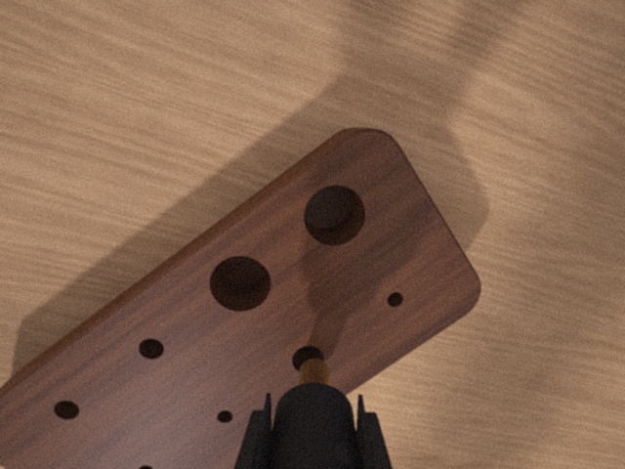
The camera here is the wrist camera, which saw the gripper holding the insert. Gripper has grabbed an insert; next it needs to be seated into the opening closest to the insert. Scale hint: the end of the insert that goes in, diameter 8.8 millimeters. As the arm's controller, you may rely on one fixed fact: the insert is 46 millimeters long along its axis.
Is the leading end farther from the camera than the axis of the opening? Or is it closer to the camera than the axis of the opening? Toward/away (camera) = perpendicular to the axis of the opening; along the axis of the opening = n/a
farther
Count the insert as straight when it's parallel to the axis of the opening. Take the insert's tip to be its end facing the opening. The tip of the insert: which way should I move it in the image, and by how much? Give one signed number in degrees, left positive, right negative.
7°
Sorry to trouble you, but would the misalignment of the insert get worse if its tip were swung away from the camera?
Yes
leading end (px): (314, 370)
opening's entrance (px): (308, 359)
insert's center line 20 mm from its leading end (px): (314, 423)
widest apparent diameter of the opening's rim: 33 px
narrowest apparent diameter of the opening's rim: 27 px
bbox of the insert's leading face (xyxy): [300, 358, 328, 382]
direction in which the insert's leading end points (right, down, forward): [0.01, -0.28, 0.96]
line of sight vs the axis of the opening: 37°
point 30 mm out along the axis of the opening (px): (321, 443)
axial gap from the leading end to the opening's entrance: 3.7 mm
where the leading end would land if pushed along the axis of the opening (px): (313, 362)
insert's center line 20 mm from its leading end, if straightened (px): (324, 424)
